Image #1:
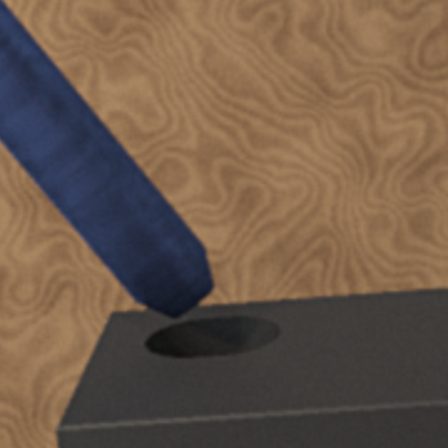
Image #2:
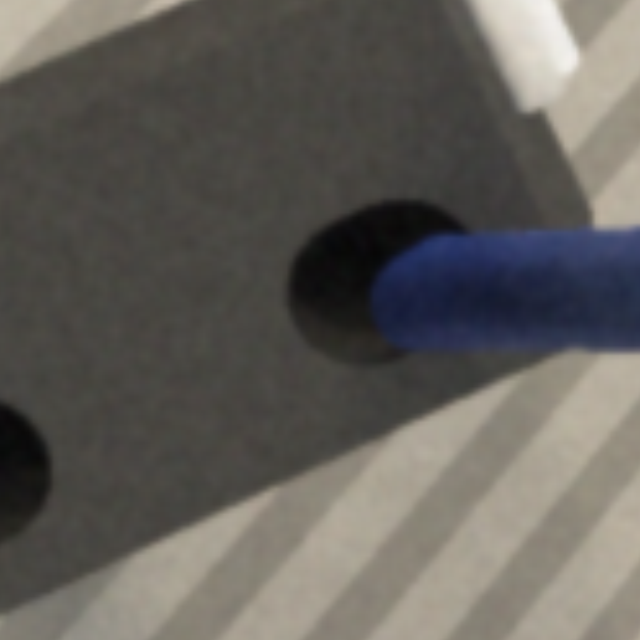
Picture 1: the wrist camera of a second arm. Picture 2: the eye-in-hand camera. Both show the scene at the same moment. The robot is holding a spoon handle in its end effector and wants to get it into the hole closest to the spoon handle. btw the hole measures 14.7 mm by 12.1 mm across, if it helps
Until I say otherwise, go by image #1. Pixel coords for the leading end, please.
[194, 302]
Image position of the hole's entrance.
[212, 336]
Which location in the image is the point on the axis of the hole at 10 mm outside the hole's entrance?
[202, 247]
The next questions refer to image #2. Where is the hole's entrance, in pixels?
[384, 282]
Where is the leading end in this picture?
[404, 292]
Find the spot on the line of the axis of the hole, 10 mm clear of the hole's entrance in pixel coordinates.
[377, 318]
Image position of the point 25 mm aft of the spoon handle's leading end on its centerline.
[574, 289]
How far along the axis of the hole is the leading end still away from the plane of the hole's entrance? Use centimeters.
0.38 cm
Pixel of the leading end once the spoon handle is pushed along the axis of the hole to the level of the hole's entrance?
[406, 279]
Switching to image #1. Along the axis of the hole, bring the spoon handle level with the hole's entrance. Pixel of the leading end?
[198, 336]
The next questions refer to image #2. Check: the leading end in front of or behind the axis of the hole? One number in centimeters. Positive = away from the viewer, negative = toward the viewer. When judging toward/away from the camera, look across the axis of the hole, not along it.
-0.05
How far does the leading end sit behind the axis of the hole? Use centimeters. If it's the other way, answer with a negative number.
-0.05
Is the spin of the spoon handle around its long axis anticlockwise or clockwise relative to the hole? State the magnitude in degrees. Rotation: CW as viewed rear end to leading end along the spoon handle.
Anticlockwise, 1 deg
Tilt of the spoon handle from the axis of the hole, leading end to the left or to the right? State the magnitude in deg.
Left, 27 deg
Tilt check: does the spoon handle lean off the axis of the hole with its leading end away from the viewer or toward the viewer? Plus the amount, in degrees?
Away, 20 deg
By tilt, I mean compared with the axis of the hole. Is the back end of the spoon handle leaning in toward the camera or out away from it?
toward
